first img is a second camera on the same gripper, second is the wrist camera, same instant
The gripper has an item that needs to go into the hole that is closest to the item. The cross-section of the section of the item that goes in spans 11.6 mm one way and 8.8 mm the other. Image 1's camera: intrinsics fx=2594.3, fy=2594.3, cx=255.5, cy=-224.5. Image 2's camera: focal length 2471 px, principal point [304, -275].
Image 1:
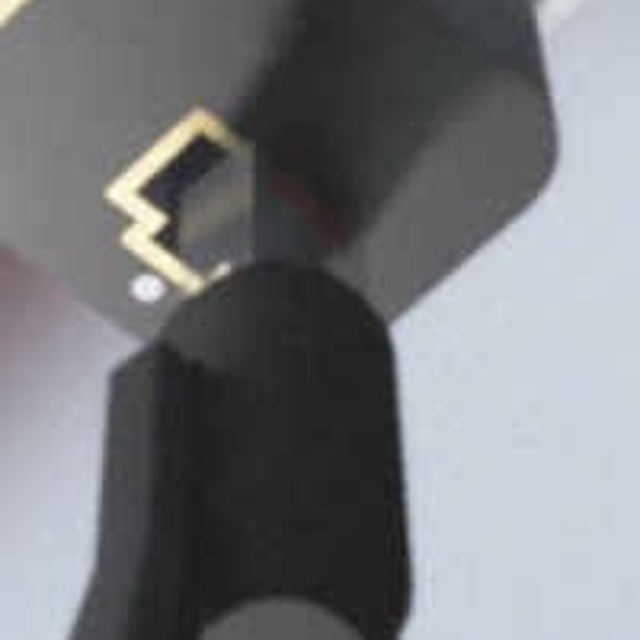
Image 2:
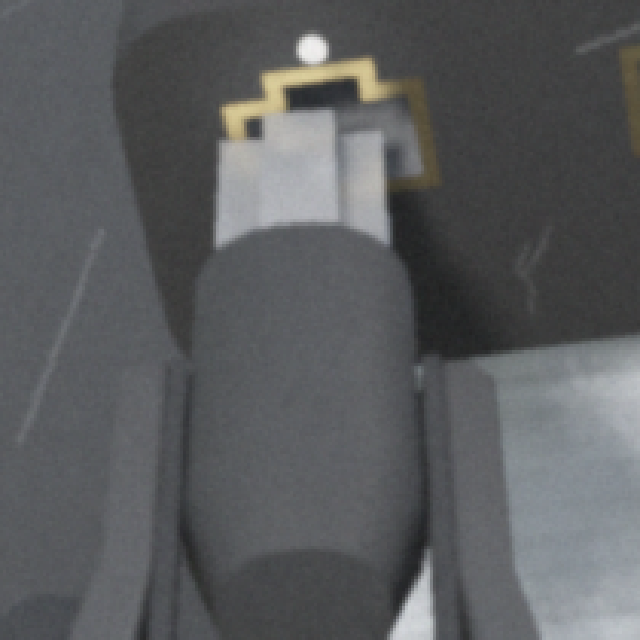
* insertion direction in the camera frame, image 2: [0.00, -0.43, 0.90]
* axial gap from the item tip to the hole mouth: 0 mm

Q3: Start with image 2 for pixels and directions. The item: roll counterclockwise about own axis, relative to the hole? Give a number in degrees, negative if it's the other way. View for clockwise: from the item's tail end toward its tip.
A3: -5
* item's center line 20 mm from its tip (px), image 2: [304, 354]
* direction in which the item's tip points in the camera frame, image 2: [0.00, -0.43, 0.90]

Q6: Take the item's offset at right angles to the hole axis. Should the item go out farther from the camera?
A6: No

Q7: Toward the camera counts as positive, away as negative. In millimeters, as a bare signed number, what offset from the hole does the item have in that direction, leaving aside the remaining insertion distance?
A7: -2
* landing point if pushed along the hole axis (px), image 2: [304, 170]
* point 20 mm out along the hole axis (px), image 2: [335, 325]
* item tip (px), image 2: [304, 172]
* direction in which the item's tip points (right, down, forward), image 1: [0.00, -0.43, 0.90]
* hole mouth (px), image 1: [230, 210]
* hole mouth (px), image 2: [332, 145]
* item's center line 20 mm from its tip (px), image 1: [276, 403]
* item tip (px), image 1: [274, 214]
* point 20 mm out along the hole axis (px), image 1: [227, 398]
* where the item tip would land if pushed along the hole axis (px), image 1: [274, 213]
